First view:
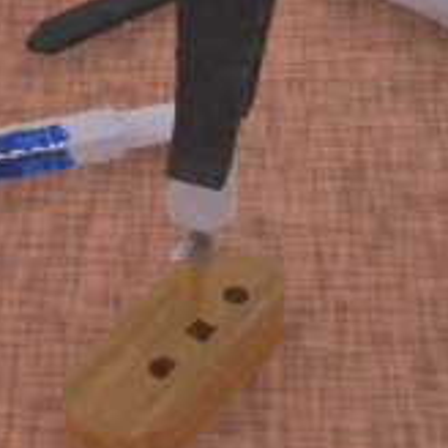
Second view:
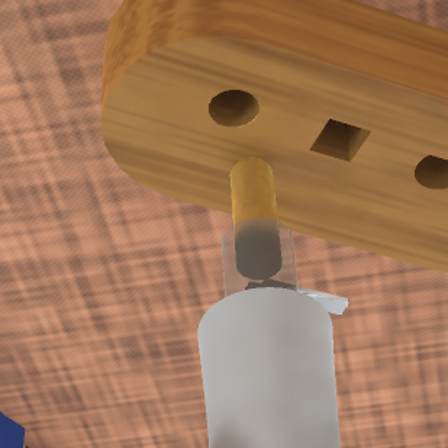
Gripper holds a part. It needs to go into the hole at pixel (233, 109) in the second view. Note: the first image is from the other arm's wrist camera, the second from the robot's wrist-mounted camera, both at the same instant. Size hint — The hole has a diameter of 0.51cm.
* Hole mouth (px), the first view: (235, 294)
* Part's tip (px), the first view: (195, 291)
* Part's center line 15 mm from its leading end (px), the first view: (199, 235)
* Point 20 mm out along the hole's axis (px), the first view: (240, 218)
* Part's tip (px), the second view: (251, 169)
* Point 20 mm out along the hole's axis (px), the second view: (242, 257)
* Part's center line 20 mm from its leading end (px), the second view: (263, 314)
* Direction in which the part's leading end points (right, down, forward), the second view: [-0.02, -0.69, 0.72]
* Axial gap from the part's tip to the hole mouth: 1.1 mm
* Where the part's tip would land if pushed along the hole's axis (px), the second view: (250, 161)
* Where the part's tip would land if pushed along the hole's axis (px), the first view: (195, 295)
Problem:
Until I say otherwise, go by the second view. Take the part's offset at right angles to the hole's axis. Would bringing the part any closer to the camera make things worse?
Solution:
No
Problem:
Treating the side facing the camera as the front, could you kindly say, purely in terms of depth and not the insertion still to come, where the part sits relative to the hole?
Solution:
Behind it
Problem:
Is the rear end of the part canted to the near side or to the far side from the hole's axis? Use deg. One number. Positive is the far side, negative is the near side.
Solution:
-2
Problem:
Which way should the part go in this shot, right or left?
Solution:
It should go left.
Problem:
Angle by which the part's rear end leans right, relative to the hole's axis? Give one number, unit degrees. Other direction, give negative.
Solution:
1
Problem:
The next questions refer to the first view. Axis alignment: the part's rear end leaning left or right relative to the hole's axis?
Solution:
Right
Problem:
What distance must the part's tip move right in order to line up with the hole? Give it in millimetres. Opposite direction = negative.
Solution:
7.8
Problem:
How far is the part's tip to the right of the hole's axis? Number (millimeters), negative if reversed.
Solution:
-7.8
